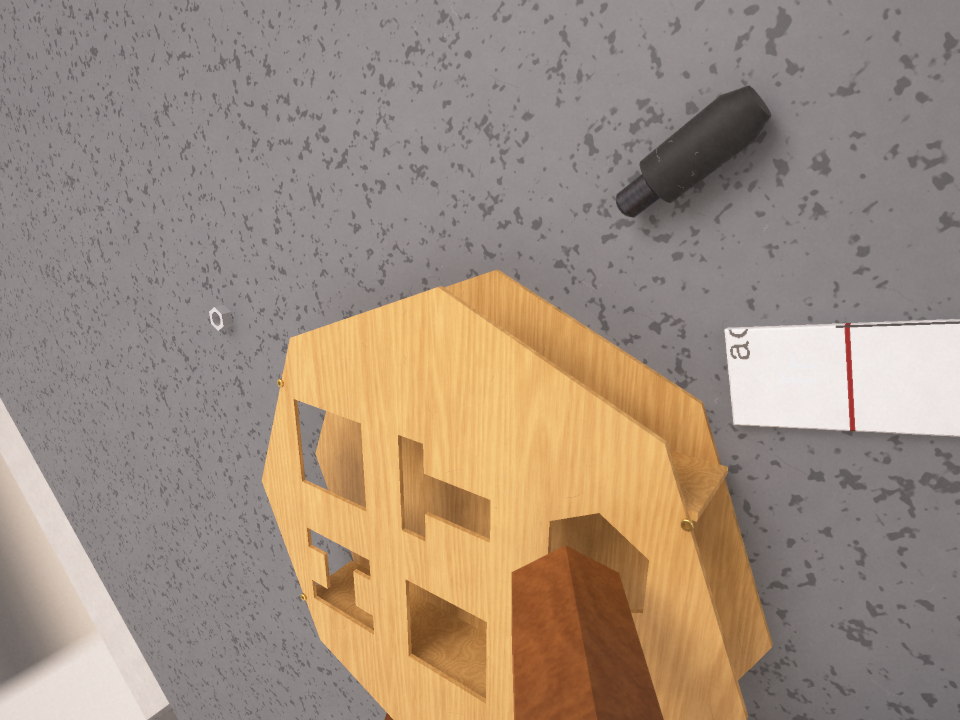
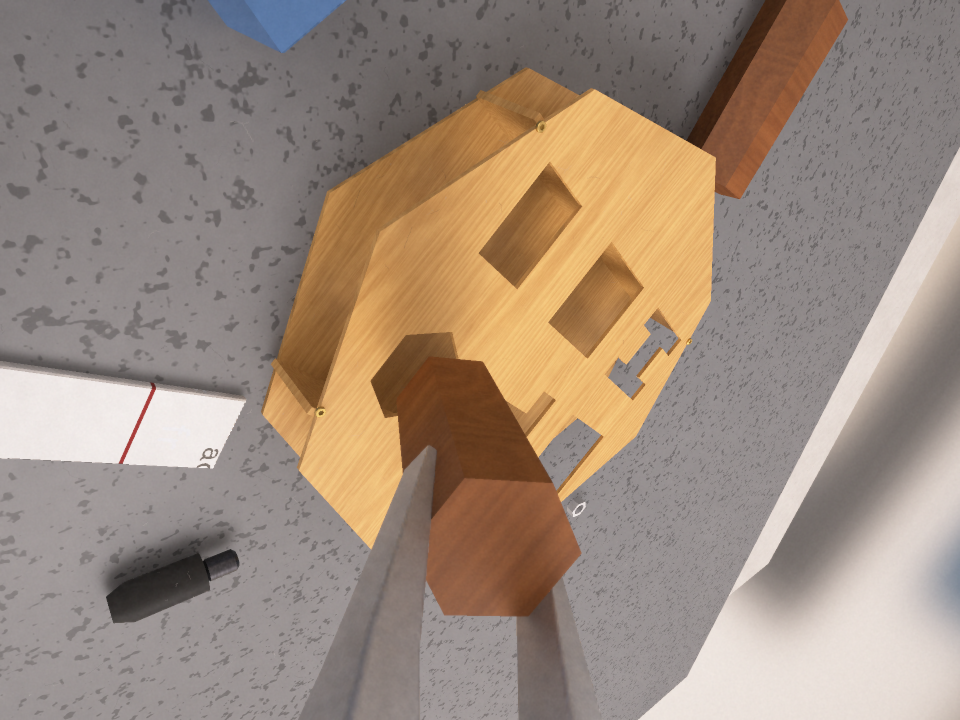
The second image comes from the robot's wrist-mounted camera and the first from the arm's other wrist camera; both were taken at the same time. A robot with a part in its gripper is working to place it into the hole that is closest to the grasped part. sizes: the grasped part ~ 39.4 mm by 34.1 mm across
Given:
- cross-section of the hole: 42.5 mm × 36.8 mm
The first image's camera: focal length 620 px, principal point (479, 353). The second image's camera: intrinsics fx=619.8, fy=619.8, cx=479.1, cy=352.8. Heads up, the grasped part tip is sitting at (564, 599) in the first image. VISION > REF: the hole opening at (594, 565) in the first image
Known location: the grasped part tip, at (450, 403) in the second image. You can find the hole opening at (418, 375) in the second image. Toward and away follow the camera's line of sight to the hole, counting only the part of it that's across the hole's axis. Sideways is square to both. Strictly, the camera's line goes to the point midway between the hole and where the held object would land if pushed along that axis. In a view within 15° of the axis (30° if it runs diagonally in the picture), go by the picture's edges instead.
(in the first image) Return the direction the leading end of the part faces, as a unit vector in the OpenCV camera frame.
[0.03, -0.26, 0.96]
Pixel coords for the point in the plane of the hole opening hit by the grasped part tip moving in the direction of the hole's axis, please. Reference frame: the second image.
(421, 374)
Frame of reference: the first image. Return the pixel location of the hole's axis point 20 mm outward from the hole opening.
(567, 598)
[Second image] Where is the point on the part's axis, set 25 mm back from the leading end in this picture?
(458, 429)
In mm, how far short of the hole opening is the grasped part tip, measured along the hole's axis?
20.1 mm
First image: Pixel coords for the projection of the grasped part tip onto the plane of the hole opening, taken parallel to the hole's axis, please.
(591, 565)
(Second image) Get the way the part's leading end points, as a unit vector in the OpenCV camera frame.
[-0.16, -0.27, 0.95]
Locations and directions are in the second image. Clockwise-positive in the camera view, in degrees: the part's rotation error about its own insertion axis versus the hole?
-3°
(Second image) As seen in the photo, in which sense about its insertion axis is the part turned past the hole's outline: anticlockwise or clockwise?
anticlockwise
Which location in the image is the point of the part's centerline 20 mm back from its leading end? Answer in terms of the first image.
(571, 643)
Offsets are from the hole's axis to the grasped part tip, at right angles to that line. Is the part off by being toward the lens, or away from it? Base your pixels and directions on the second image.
Away from the lens, 1.0 mm.
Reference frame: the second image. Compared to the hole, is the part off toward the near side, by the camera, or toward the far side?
Toward the far side, 1.0 mm.
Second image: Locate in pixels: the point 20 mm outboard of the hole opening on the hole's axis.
(447, 403)
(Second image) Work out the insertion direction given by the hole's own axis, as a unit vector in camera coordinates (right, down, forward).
[-0.59, -0.50, 0.64]
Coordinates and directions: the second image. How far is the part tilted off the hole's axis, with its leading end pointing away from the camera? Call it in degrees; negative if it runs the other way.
32
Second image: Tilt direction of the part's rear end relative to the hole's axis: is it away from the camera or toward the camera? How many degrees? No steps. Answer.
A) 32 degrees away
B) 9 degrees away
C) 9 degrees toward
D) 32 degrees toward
D
